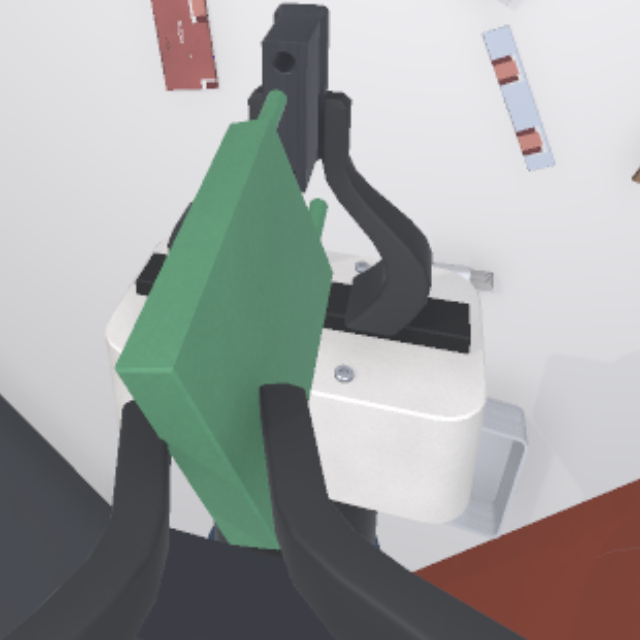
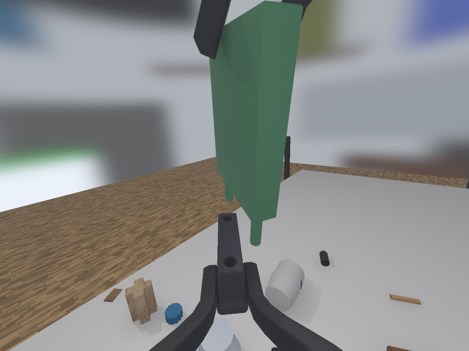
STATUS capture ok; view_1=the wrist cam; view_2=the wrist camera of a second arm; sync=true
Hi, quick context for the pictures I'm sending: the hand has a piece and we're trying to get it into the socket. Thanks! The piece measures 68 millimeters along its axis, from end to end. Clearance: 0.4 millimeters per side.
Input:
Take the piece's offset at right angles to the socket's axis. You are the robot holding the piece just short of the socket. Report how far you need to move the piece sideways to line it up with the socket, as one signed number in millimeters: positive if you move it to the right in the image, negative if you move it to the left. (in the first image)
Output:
-5.9 mm
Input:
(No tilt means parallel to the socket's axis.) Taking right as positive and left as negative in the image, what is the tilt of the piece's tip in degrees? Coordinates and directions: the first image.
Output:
-3°
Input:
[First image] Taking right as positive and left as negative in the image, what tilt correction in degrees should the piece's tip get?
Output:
3°
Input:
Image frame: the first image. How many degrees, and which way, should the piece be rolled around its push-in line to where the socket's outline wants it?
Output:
17° clockwise.
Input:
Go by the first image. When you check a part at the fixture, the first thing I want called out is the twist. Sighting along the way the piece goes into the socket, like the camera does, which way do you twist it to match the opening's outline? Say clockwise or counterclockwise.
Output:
clockwise
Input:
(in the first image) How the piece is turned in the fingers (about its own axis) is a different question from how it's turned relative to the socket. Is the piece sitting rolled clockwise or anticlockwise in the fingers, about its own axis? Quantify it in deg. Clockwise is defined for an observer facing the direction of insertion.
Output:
Anticlockwise, 20 deg
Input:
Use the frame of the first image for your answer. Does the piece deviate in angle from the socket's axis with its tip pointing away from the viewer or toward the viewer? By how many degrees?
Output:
Toward, 6 deg
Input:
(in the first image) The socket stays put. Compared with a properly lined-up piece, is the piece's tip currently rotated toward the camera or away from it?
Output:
The tip is rotated 6° toward the camera.
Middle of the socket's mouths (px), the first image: x=284, y=120
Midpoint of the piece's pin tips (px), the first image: x=299, y=152
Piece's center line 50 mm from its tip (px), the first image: x=239, y=350
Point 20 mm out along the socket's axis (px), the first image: x=263, y=165
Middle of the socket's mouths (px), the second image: x=228, y=236
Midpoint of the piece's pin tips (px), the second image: x=240, y=218
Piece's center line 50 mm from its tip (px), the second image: x=240, y=97
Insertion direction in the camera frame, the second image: [0.03, 0.92, 0.39]
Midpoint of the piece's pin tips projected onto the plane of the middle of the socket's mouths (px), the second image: x=241, y=237
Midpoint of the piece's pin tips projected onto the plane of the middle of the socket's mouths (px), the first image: x=308, y=128
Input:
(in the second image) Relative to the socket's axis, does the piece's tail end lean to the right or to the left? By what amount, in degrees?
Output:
Right, 1 deg
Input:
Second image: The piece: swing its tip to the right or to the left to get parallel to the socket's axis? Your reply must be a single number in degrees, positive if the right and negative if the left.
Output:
1
